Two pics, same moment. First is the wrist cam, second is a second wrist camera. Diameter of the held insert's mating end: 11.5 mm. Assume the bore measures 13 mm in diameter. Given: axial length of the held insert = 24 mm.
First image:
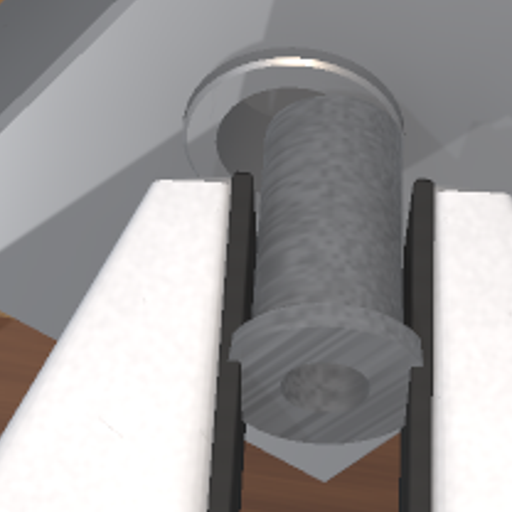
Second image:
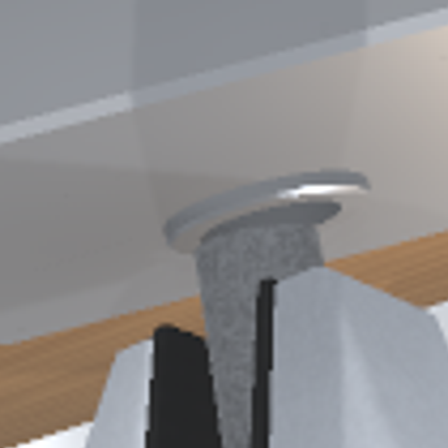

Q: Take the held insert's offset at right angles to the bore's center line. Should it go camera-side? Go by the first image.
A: No.
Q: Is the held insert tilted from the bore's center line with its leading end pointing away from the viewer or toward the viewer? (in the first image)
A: toward
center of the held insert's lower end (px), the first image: [333, 141]
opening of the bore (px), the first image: [292, 145]
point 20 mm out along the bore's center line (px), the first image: [280, 328]
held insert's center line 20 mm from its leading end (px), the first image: [326, 341]
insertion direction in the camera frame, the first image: [0.01, -0.64, 0.77]
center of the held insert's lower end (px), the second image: [256, 243]
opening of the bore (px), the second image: [270, 224]
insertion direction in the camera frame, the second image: [-0.24, -0.94, 0.24]
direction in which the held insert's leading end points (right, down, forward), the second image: [-0.17, -0.94, 0.31]
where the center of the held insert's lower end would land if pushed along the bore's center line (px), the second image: [255, 236]
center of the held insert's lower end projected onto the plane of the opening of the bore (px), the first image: [333, 136]
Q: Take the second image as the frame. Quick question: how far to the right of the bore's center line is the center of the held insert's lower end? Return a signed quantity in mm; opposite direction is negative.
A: -1.6
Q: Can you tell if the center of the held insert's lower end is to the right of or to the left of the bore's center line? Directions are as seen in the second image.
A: left
